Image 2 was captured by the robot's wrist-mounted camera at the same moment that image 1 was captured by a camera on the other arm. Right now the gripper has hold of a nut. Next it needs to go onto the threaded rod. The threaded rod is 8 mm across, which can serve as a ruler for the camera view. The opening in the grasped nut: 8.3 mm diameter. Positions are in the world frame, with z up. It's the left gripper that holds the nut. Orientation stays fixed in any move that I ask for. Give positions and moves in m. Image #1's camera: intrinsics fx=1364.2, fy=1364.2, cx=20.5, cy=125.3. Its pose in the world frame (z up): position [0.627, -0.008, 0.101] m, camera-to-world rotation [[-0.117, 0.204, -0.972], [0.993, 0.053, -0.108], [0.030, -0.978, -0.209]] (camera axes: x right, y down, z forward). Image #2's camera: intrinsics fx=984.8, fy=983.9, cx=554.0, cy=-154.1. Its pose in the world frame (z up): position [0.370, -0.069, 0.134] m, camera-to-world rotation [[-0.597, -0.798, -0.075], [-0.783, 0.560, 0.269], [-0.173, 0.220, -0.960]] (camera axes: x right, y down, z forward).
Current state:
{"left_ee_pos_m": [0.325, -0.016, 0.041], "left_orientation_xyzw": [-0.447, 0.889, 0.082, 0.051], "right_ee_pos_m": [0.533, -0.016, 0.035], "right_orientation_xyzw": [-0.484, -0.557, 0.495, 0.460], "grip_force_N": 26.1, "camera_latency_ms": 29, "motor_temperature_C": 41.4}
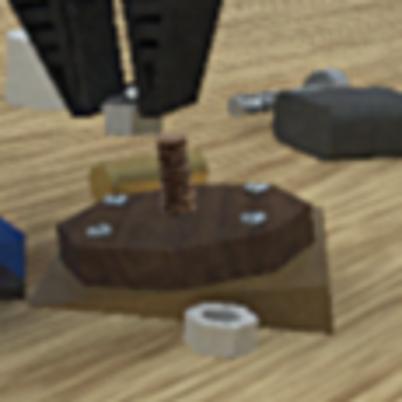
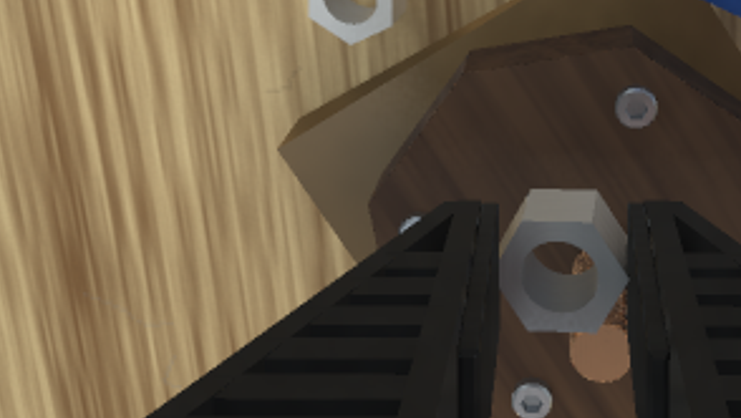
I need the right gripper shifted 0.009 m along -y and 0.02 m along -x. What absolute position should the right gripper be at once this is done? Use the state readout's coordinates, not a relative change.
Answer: [0.513, -0.025, 0.035]
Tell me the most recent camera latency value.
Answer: 29 ms
